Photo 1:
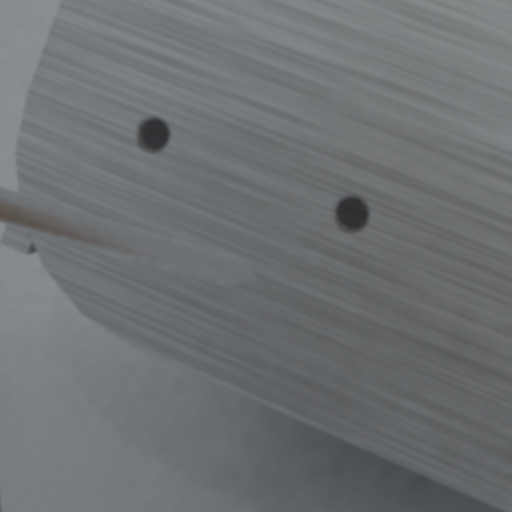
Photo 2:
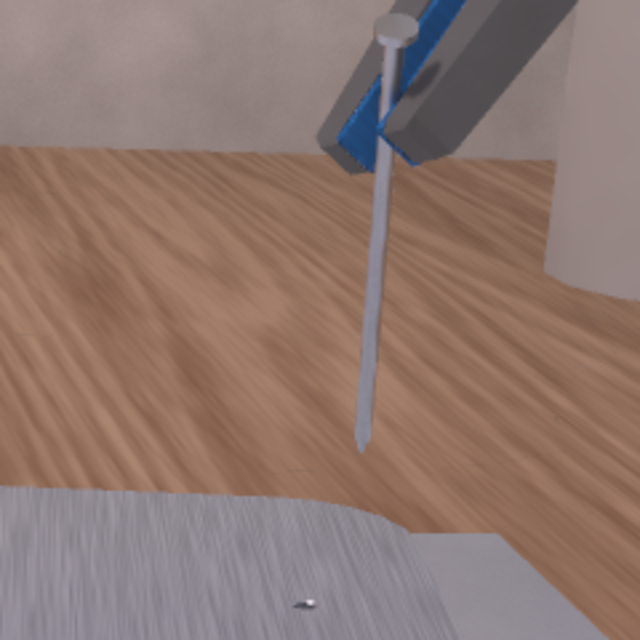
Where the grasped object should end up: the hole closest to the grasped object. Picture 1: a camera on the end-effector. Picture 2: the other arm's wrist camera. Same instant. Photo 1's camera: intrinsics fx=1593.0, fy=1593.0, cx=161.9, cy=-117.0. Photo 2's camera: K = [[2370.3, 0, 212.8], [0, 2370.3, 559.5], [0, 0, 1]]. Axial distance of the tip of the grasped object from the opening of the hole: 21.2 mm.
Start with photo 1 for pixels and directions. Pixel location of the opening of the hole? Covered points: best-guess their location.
(351, 213)

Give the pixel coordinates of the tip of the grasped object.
(255, 278)

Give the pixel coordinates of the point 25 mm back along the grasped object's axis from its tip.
(36, 215)

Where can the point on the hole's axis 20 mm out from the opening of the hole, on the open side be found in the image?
(314, 228)

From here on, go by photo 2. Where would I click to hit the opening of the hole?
(304, 604)

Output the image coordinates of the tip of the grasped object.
(361, 453)

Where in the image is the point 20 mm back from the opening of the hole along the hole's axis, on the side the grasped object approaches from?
(317, 454)

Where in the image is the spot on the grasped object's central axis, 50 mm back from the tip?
(388, 121)

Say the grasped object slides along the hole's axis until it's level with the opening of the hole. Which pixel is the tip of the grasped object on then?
(347, 613)

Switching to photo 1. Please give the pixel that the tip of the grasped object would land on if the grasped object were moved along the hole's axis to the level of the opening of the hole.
(303, 255)

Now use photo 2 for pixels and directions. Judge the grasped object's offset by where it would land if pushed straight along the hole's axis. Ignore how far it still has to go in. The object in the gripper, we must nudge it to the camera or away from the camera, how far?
Away from the camera, 2.1 mm.

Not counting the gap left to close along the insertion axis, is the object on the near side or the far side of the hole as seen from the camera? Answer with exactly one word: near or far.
near

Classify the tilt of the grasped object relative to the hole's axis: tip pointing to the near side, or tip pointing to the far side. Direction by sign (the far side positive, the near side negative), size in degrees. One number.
28.1

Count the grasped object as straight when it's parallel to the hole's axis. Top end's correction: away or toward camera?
away

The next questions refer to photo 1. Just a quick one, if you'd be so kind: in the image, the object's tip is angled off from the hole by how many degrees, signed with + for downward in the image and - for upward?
+13.6°

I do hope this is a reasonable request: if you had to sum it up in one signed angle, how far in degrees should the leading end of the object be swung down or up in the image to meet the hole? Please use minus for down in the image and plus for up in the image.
+13.6°
